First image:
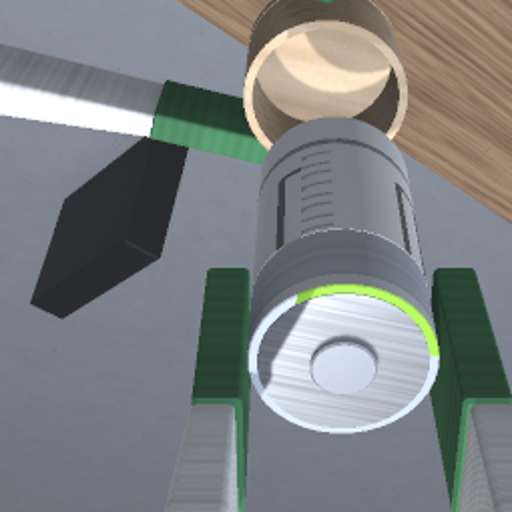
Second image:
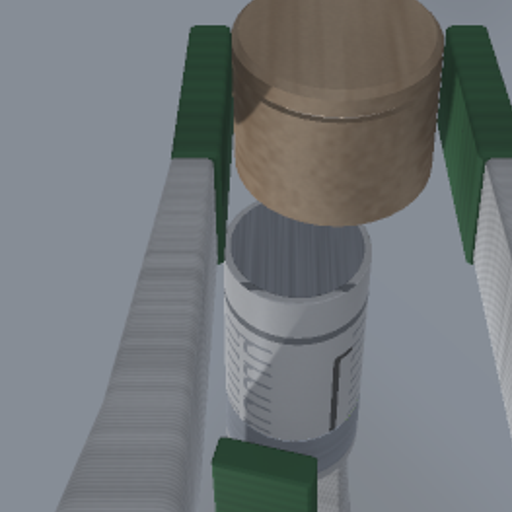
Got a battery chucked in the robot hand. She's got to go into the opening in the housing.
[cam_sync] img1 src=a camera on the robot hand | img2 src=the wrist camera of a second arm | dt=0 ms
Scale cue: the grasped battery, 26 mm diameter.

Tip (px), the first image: [333, 181]
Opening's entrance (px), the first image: [325, 98]
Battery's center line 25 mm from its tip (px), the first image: [337, 260]
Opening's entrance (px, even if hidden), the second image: [333, 154]
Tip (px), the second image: [297, 243]
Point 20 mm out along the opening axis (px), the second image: [330, 243]
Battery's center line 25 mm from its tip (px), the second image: [294, 339]
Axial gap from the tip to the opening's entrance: 22.5 mm
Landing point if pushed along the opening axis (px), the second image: [298, 144]
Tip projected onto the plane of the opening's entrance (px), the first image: [329, 126]
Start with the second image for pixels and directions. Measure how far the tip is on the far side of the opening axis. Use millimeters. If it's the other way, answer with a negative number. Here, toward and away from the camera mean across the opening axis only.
2.0
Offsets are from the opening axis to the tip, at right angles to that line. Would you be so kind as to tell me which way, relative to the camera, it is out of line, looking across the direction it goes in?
Away from the camera
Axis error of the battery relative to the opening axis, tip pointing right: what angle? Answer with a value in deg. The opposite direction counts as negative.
1
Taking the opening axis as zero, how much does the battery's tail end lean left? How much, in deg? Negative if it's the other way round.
1
